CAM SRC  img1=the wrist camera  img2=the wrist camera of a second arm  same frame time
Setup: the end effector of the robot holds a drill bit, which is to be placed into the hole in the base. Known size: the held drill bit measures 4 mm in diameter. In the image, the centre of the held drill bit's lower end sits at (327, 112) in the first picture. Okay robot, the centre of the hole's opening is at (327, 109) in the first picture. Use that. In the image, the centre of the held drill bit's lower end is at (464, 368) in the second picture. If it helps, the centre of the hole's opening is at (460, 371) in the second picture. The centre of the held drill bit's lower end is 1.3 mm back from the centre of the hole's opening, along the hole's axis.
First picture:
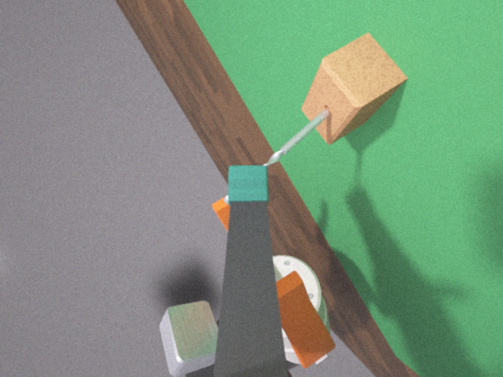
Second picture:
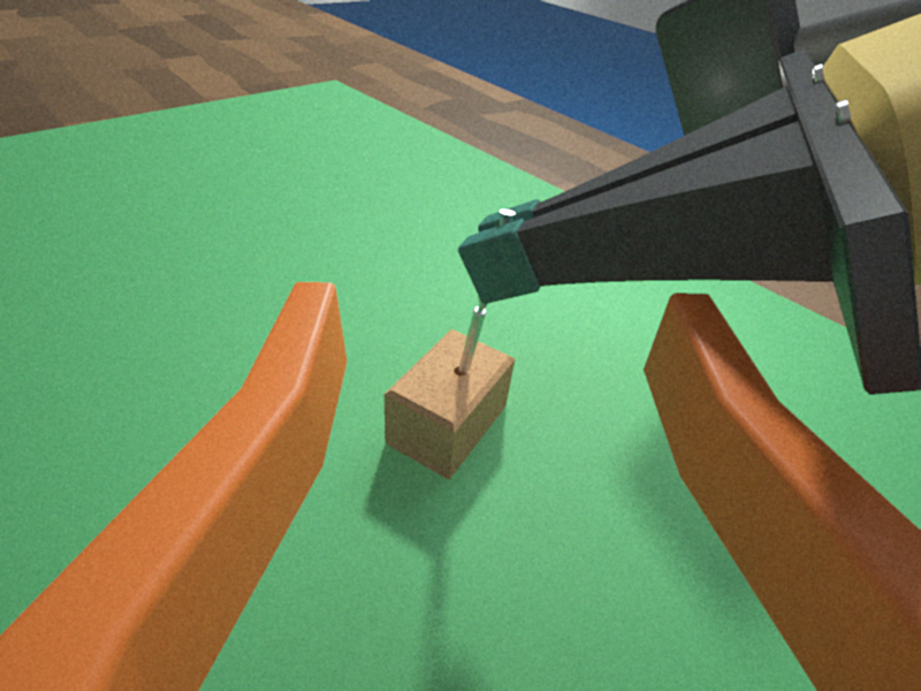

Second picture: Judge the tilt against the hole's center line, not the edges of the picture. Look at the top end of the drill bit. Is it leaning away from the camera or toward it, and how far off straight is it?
Toward the camera, 8 degrees
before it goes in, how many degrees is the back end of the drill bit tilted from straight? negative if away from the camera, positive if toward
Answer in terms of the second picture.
+8°
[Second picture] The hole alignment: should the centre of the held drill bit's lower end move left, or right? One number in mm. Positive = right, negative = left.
-1.3
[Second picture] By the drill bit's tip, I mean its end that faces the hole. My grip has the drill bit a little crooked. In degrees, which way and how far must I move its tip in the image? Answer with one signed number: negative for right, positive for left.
-5°
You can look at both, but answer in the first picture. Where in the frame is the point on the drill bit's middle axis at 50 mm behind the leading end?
(251, 179)
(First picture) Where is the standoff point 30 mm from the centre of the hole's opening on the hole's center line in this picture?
(277, 139)
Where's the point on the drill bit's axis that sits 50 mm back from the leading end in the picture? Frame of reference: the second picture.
(494, 260)
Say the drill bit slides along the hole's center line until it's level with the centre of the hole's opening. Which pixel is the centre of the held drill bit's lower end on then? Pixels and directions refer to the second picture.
(463, 371)
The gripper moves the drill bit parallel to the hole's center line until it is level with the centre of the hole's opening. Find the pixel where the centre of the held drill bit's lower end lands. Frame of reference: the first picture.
(329, 110)
